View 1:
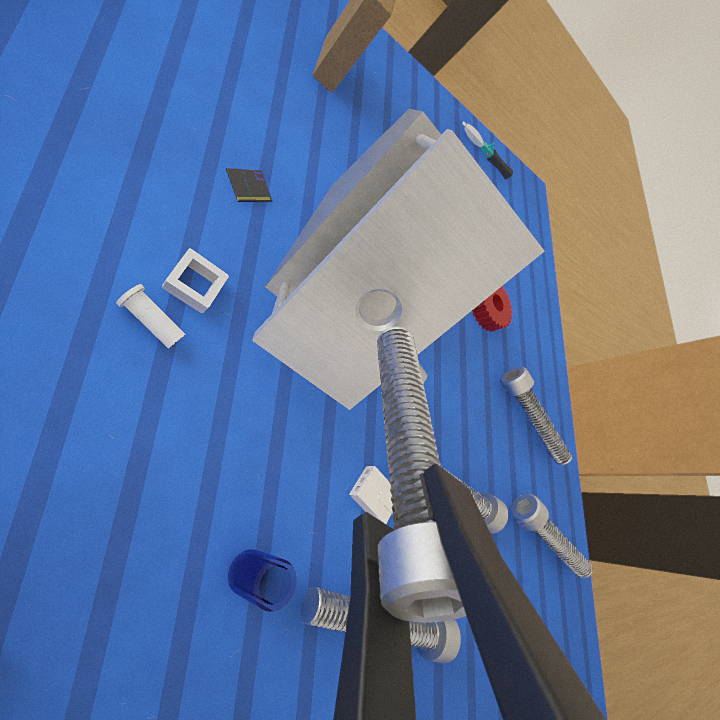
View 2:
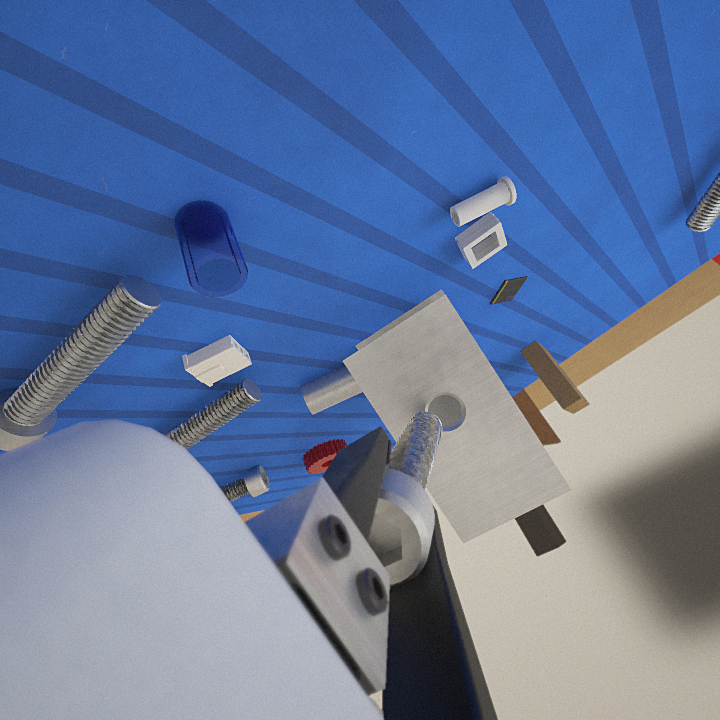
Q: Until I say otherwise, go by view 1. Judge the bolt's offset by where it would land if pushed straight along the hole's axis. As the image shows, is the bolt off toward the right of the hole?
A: Yes

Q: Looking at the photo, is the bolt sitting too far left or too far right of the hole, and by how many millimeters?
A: Too far right, 4 mm

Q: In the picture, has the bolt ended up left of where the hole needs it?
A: No

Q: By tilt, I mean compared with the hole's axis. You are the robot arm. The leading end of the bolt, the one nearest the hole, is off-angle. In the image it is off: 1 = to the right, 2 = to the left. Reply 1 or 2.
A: 1

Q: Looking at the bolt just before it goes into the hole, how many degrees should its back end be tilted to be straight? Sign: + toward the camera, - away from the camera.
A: +7°

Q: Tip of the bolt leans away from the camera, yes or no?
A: No

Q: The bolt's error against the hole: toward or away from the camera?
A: Away
